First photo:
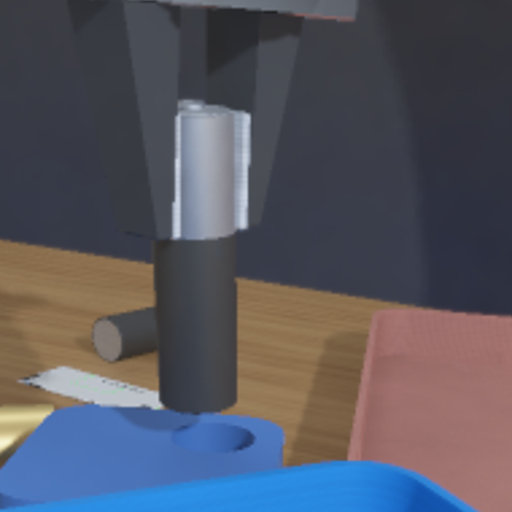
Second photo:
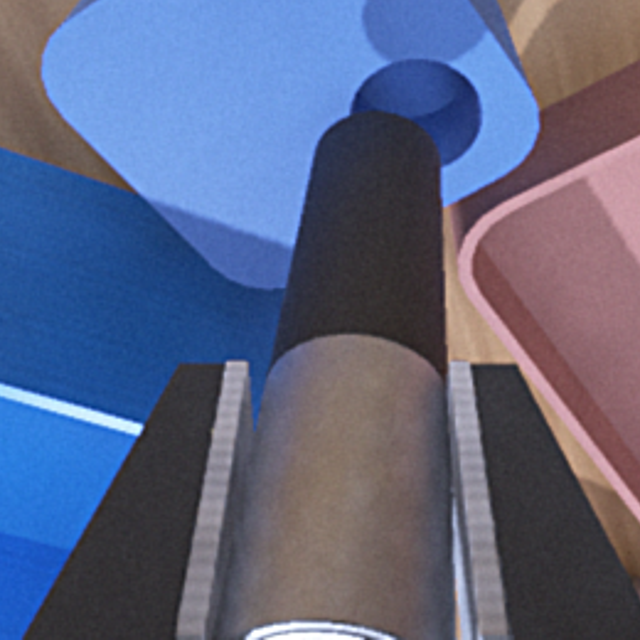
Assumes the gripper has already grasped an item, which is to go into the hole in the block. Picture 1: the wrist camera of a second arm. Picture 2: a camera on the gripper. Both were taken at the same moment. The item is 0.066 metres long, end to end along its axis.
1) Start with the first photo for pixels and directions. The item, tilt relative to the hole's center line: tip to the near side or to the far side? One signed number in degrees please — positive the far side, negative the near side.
3
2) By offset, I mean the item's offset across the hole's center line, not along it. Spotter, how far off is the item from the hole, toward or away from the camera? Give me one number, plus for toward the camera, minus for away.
+5 mm
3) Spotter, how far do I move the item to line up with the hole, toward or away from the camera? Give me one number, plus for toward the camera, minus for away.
-5 mm
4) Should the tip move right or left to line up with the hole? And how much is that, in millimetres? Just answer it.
right, 4 mm
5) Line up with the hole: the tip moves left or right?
right
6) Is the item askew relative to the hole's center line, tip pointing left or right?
right
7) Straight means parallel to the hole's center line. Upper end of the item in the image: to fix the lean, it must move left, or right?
right
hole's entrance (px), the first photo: (213, 437)
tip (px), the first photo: (198, 400)
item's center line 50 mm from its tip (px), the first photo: (192, 182)
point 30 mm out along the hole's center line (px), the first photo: (215, 316)
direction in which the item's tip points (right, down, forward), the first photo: [-0.04, 0.88, 0.47]
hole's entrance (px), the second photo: (416, 118)
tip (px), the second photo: (376, 164)
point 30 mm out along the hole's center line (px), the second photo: (430, 249)
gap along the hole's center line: 11 mm
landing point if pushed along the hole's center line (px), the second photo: (375, 122)
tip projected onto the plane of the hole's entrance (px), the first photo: (198, 444)
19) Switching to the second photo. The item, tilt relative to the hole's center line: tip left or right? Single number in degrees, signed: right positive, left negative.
4
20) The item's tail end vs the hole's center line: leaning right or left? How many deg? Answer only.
left, 4°
